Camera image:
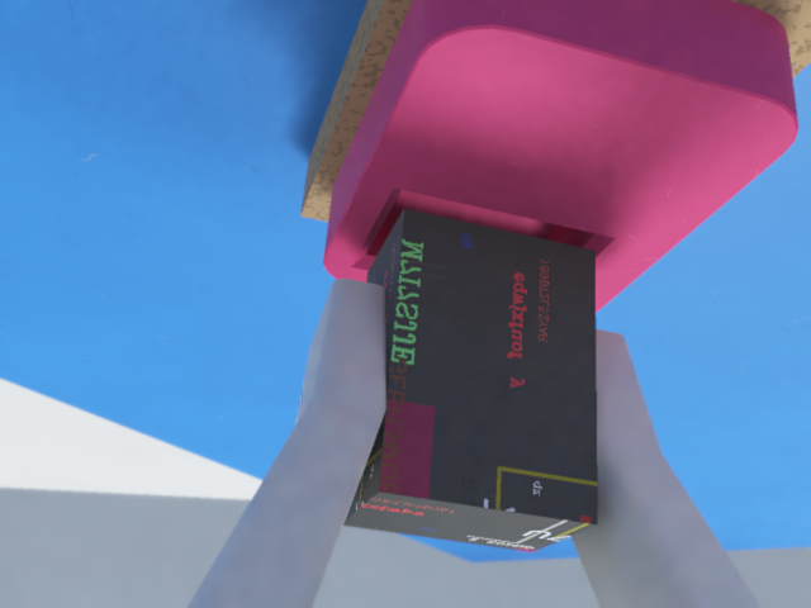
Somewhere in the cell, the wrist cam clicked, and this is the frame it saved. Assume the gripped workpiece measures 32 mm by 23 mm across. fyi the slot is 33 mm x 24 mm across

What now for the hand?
It's lined up and straight, so slide it straight in.
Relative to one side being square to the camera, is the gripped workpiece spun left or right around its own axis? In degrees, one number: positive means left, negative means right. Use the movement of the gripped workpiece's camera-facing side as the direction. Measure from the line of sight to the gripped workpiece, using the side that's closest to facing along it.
-19
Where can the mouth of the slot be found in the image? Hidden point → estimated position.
[476, 253]
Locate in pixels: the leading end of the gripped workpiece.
[476, 261]
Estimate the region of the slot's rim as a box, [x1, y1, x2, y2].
[364, 197, 598, 300]
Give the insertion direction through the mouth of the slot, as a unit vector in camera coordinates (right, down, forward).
[0.08, -0.90, 0.43]
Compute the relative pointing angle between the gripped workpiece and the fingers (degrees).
19
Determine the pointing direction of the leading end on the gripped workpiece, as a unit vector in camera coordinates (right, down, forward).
[0.08, -0.90, 0.43]
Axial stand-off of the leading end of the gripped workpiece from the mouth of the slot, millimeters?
1.5 mm
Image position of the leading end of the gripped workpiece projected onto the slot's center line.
[476, 261]
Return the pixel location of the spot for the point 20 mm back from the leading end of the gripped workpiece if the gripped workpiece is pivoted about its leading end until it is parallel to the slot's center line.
[470, 372]
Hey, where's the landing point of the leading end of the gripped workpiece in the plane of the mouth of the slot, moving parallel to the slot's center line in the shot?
[477, 253]
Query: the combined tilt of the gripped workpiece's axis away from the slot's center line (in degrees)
0
